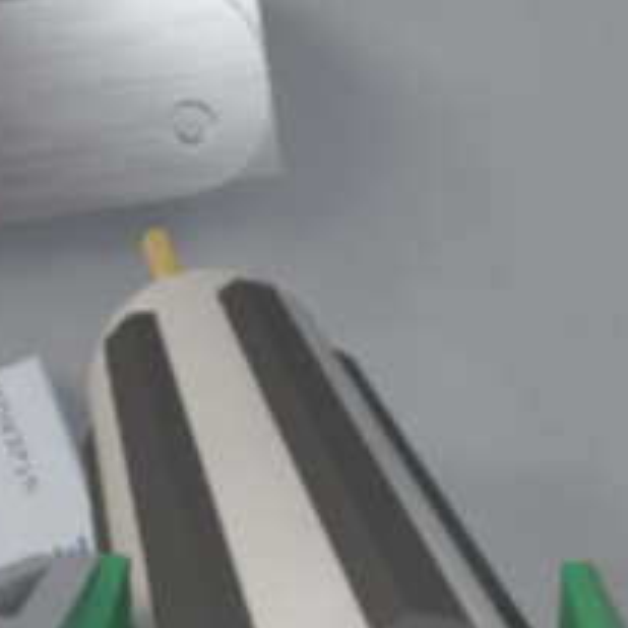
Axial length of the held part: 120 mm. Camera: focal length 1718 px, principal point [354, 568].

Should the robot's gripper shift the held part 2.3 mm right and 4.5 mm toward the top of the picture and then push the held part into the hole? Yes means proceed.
No. Tilt the held part's rear end 7.3° left, pivoting on its tip. Then make that move, and guide it straight in.
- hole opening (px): [190, 130]
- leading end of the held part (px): [157, 242]
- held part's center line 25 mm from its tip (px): [180, 303]
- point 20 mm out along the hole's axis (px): [185, 157]
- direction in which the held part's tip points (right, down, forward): [-0.19, -0.39, 0.90]
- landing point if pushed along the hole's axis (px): [173, 166]
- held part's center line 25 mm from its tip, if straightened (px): [144, 303]
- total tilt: 7.3°
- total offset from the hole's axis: 5.0 mm
